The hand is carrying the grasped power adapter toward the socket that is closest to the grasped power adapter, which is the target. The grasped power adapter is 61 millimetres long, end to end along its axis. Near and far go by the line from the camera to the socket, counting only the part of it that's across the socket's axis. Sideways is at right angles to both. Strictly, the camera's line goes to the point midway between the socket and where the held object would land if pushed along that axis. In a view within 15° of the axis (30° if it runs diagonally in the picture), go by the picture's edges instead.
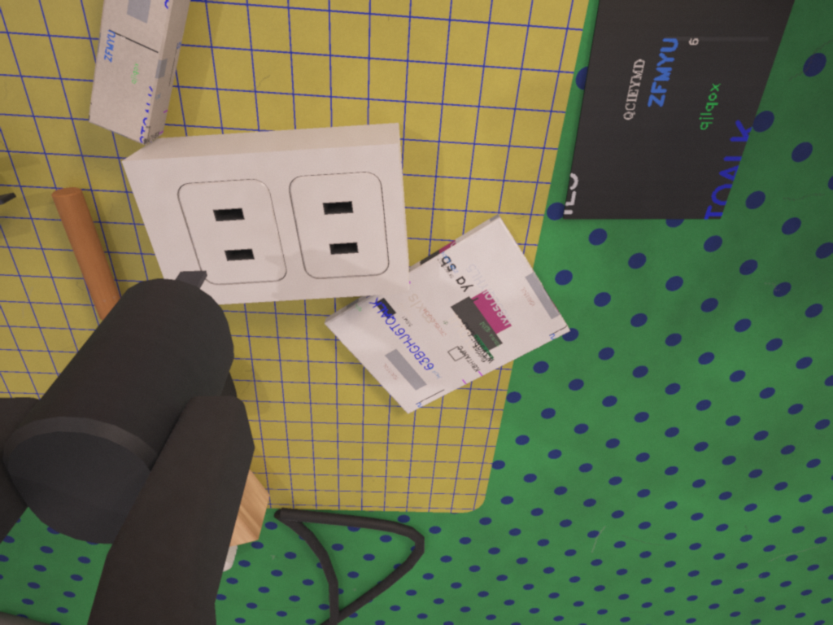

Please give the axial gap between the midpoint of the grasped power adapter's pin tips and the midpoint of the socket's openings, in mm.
24.9

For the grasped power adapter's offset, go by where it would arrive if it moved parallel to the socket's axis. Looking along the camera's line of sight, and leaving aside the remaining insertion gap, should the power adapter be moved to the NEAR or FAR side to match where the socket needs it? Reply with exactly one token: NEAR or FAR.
NEAR

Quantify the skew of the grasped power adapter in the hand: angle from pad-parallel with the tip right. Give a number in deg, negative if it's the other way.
-4

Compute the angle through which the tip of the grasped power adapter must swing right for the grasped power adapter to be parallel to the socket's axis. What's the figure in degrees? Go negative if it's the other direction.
+2

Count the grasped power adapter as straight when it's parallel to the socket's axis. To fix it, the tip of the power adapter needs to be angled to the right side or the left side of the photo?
It needs to be angled to the right side.

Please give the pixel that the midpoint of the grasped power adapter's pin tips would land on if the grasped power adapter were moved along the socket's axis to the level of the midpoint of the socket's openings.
(227, 251)

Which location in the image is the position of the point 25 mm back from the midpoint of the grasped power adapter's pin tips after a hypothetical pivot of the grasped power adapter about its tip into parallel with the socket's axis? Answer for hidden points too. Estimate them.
(162, 353)

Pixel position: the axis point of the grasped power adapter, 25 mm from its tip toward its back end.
(167, 353)

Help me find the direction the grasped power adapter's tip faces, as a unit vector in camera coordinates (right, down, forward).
[-0.06, -0.54, 0.84]

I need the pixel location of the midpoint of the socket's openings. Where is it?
(234, 235)

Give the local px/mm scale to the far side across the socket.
3.0

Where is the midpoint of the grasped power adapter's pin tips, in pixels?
(200, 294)

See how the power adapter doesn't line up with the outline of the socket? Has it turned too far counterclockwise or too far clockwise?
clockwise

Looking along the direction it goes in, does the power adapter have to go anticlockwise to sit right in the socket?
Yes
